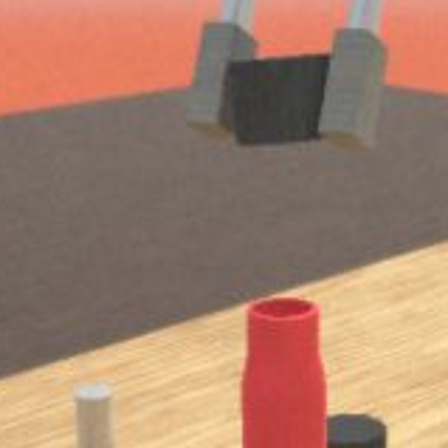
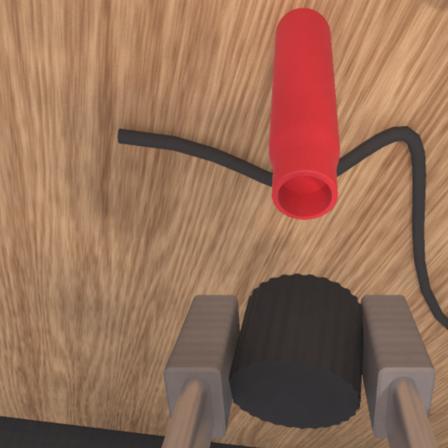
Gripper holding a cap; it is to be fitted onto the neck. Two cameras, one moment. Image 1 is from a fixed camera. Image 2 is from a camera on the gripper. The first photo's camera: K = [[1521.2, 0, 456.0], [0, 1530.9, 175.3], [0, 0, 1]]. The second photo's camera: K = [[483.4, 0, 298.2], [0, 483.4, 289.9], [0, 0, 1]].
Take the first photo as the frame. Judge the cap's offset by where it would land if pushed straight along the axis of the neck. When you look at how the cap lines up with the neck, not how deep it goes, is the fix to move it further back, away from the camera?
No

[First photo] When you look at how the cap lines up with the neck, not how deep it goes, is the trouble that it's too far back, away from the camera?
Yes

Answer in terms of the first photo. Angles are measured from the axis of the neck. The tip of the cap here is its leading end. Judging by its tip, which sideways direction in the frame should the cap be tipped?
Left

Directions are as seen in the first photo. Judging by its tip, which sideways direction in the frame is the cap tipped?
Right

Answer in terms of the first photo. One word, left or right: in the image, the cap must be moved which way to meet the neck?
left

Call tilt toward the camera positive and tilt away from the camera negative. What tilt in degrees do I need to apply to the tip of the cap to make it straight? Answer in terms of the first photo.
-7°

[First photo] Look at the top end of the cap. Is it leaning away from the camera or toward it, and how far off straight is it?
Away from the camera, 7 degrees
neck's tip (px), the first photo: (282, 308)
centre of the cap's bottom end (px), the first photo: (287, 139)
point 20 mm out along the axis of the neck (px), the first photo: (281, 233)
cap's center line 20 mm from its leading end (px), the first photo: (280, 61)
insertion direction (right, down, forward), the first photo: [-0.01, 0.98, 0.22]
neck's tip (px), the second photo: (304, 197)
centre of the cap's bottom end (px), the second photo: (305, 313)
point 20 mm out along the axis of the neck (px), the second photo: (305, 249)
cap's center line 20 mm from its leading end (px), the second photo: (293, 392)
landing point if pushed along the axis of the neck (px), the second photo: (304, 184)
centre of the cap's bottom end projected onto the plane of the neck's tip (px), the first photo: (289, 302)
